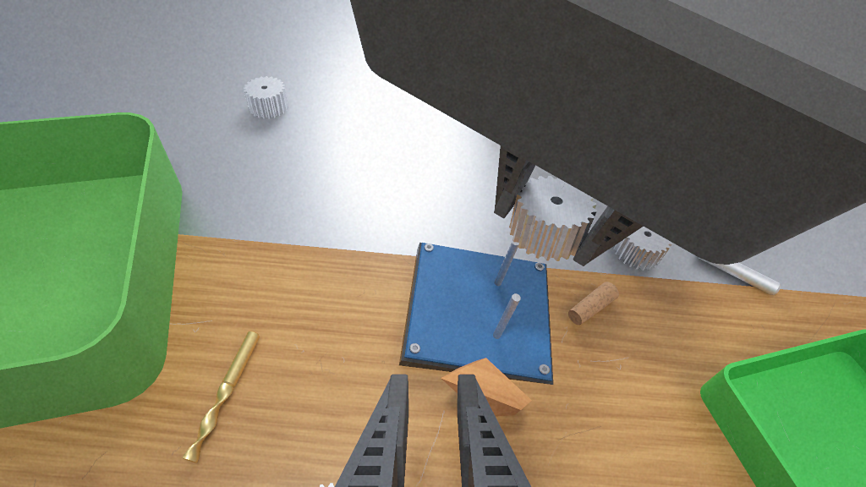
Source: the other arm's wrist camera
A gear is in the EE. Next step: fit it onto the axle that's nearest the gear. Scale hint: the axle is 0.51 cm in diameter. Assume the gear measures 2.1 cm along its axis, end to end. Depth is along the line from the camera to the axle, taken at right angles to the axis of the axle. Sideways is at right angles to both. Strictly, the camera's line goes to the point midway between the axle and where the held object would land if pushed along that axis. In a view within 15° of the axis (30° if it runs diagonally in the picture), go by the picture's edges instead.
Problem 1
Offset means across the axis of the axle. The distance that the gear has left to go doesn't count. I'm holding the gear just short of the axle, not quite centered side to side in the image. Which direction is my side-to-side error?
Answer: Leftward.
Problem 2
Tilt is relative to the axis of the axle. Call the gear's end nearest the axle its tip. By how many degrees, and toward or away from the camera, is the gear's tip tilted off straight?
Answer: 2 degrees, toward the camera.
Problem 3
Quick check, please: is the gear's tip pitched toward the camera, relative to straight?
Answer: Yes
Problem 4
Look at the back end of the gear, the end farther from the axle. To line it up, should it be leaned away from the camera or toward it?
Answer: Toward it
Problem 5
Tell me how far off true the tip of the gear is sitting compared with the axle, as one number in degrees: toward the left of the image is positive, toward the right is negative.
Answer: -7°
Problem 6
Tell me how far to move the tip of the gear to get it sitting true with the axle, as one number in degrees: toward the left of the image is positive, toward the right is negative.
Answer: 7°
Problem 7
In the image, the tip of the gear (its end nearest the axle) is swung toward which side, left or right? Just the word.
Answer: right
